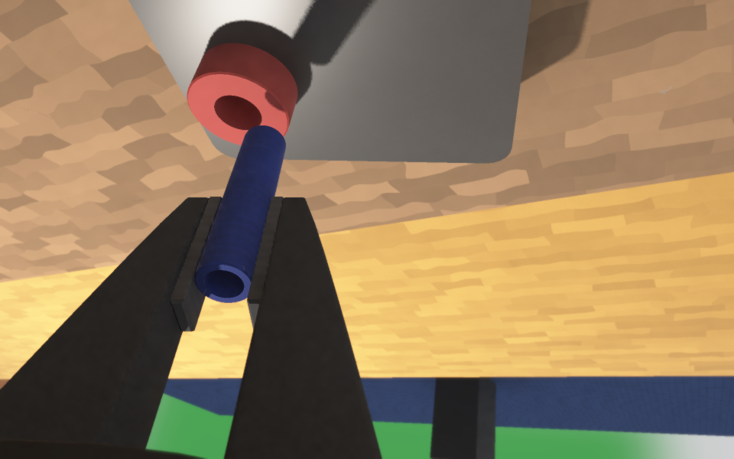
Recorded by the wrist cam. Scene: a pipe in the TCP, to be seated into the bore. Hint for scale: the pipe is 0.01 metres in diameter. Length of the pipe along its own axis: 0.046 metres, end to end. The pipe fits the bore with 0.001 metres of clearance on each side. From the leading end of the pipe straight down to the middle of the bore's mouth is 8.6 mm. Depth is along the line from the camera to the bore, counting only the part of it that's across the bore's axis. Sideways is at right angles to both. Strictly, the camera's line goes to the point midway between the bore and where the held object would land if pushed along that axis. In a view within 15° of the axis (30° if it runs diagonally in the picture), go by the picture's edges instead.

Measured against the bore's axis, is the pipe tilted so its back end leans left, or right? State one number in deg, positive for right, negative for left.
0
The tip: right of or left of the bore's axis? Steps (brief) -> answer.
Tip at [264, 144], bore at [238, 113]
Gap along the axis ≈ 8.6 mm
Pushed straight in, it lands at [273, 117]
Its miss has a component of 34.8 px right
Scale that way ≈ 4.18 px/mm
Offset = 34.8 / 4.18 = 8.3 mm
=> right
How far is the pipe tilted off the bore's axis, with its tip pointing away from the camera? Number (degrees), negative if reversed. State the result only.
20
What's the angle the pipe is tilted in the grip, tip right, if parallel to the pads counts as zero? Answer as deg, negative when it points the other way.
0
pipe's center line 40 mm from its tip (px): [231, 259]
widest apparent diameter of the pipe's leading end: 43 px
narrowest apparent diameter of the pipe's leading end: 35 px
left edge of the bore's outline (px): [214, 104]
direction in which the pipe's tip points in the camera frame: [0.00, -0.64, 0.76]
